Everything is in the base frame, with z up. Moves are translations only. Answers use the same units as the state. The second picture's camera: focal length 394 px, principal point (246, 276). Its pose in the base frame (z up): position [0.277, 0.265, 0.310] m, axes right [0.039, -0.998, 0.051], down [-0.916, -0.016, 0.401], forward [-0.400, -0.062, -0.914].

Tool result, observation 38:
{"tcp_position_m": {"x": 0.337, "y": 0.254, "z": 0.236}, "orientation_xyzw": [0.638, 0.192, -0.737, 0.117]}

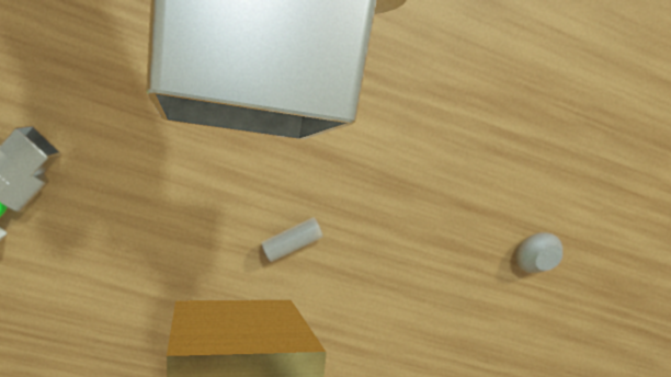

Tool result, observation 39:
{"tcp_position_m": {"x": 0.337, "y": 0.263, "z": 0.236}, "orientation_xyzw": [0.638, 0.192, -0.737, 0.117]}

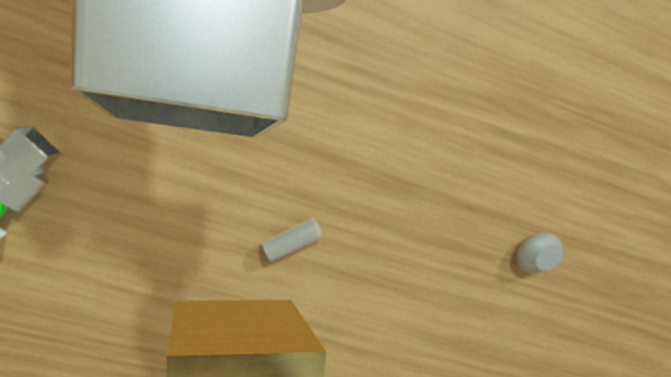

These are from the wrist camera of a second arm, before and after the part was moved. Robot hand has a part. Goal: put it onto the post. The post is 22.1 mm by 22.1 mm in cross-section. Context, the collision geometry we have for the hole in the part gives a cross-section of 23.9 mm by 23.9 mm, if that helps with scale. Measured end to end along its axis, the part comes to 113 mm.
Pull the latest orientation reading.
[0.638, 0.192, -0.737, 0.117]
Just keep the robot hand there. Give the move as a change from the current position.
{"x": 0.000, "y": 0.000, "z": 0.000}
